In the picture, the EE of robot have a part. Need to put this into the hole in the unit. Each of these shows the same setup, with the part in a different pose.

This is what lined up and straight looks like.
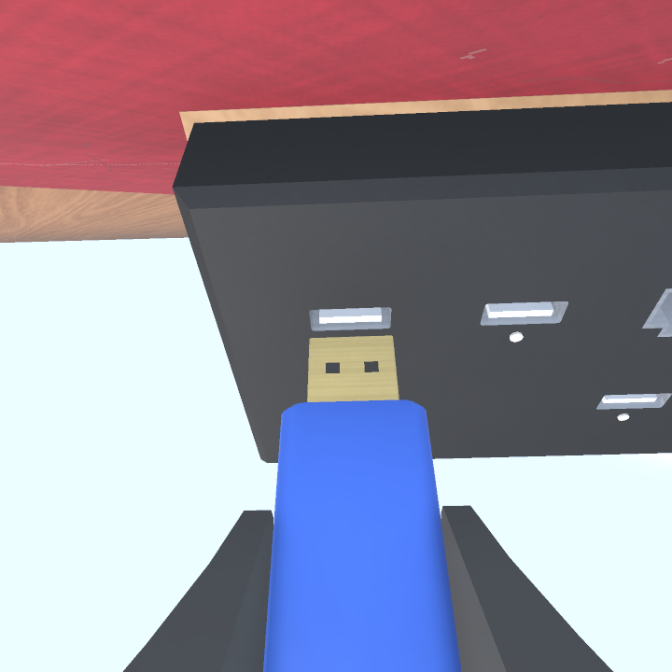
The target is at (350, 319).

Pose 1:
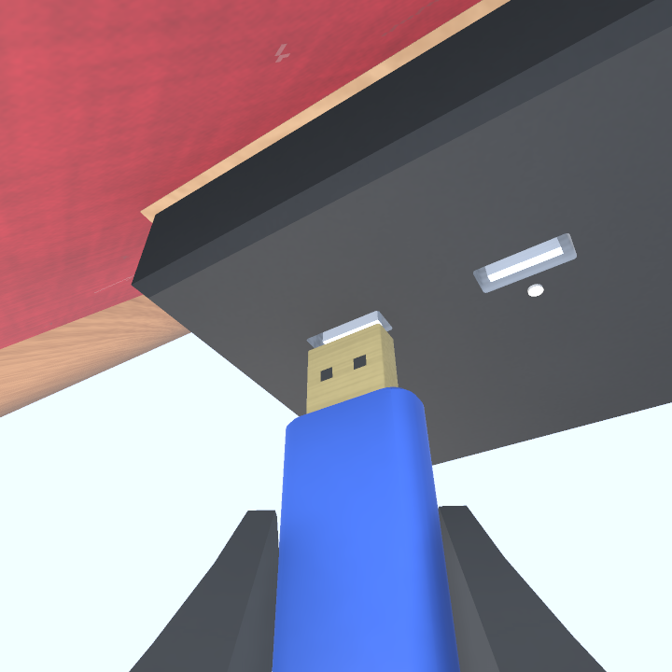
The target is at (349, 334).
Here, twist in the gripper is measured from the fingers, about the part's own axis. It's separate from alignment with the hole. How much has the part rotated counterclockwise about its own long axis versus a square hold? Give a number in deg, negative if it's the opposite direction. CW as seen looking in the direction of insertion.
29
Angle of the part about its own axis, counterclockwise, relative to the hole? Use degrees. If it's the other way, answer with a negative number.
0
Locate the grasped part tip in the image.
(350, 344)
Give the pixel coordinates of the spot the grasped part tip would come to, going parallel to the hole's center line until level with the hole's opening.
(349, 333)

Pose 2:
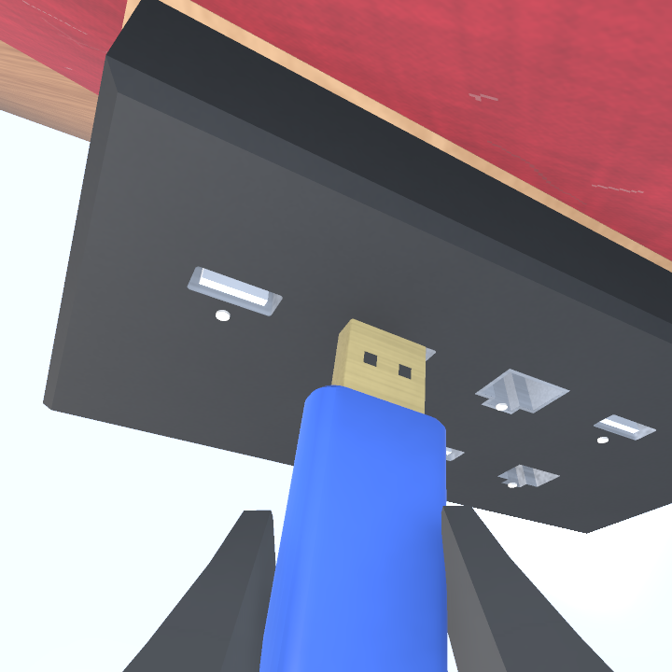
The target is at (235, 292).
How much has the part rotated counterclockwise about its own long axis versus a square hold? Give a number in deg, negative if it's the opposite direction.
-27
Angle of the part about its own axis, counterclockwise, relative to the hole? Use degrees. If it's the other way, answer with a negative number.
3
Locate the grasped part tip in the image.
(382, 339)
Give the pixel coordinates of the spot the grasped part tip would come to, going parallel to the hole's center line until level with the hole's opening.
(381, 323)

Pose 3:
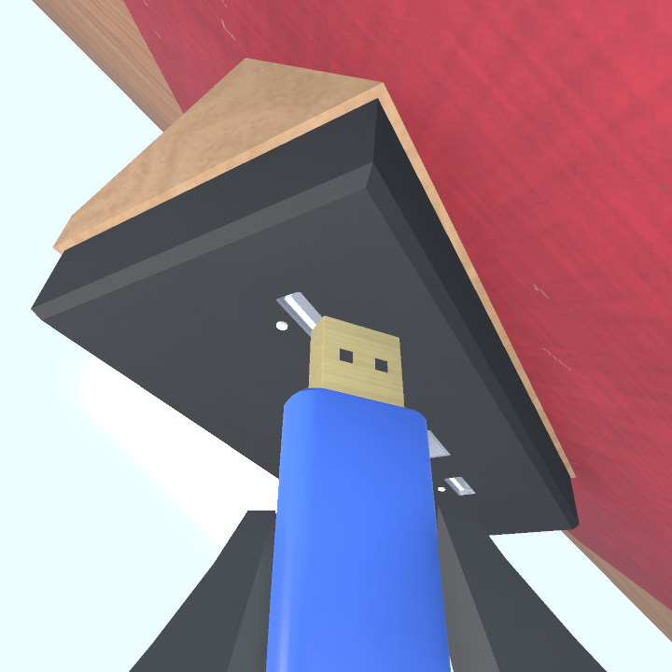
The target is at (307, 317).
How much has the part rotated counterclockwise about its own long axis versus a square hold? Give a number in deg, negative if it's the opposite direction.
-28
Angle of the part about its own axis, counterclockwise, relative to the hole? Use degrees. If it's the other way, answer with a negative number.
34
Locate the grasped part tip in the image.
(355, 333)
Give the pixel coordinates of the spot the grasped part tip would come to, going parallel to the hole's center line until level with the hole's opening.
(360, 276)

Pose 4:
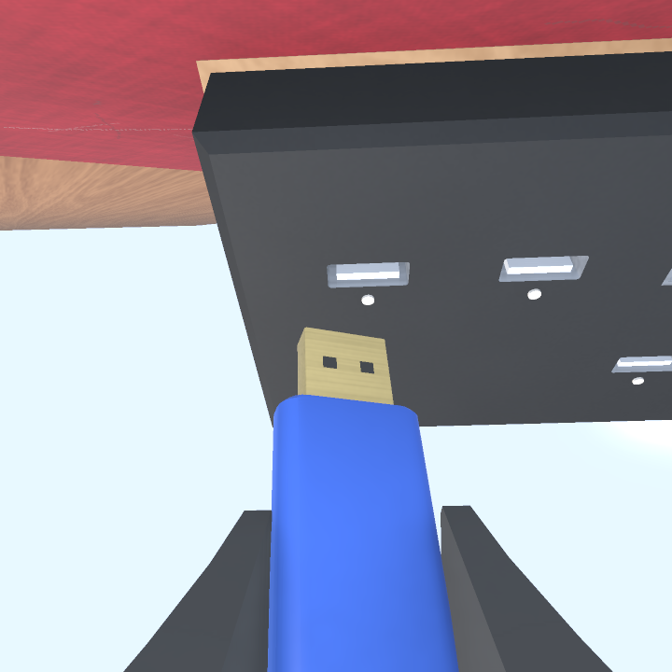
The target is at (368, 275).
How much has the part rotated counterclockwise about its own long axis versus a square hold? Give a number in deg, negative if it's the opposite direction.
-20
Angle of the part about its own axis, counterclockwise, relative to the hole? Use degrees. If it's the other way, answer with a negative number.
-20
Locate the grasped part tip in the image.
(341, 341)
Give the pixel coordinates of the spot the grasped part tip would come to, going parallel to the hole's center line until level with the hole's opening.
(340, 291)
